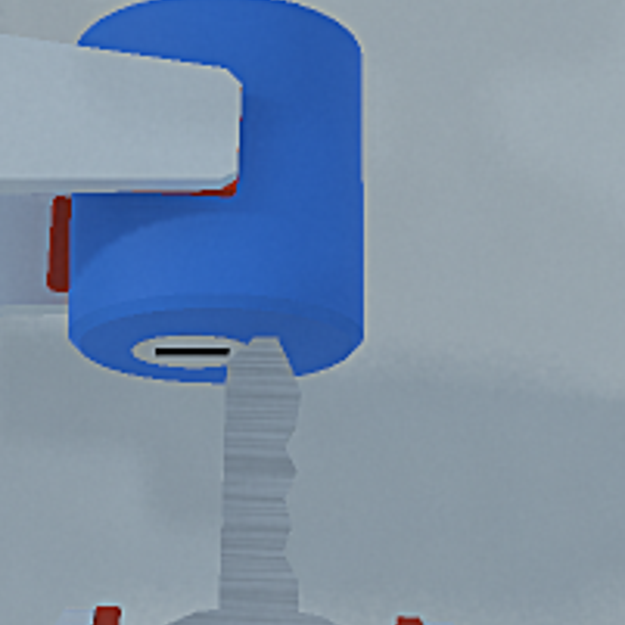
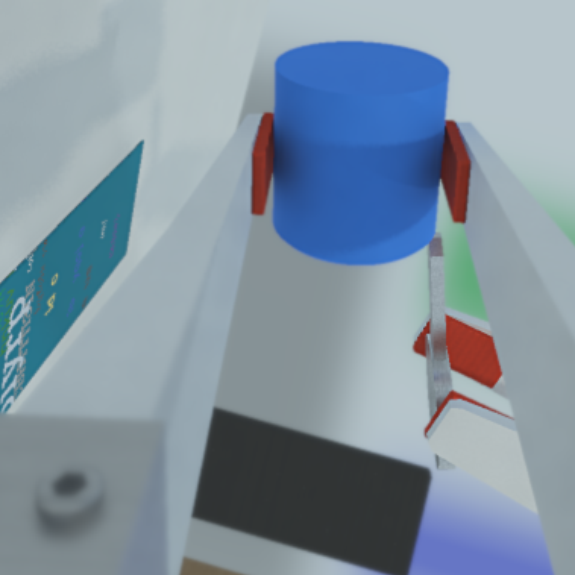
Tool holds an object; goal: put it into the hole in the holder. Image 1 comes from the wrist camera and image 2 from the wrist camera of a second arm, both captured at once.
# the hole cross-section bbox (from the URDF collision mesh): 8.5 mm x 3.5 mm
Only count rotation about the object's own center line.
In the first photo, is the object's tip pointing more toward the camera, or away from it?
away
